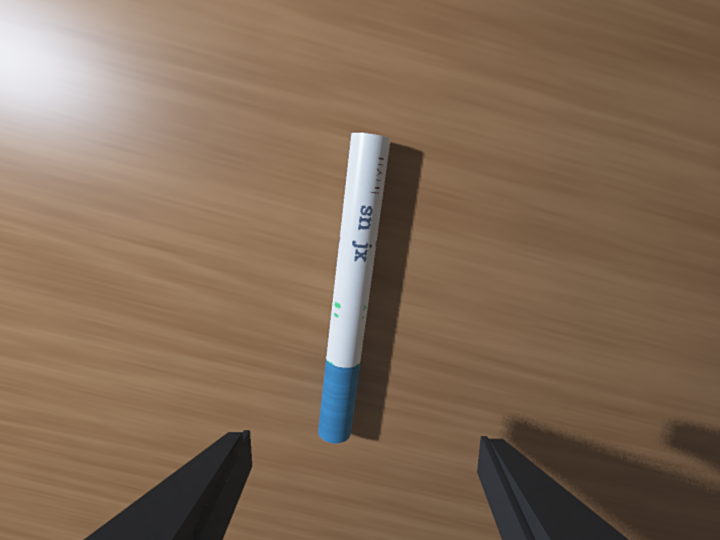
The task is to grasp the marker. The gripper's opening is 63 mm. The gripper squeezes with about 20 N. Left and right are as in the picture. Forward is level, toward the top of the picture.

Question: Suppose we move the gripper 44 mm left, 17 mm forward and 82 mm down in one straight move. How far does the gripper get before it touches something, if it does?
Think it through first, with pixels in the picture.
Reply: Path of the gripper's tip: [364, 450] to [274, 299]
Height above the table: 80 mm to -2 mm
After 75 mm, a finger hits the marker at [358, 308].
Answer: About 75 mm

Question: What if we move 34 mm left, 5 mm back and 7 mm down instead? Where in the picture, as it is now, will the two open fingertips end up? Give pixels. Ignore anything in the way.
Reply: [147, 445] and [355, 450]

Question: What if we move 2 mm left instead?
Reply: [244, 447] and [470, 453]
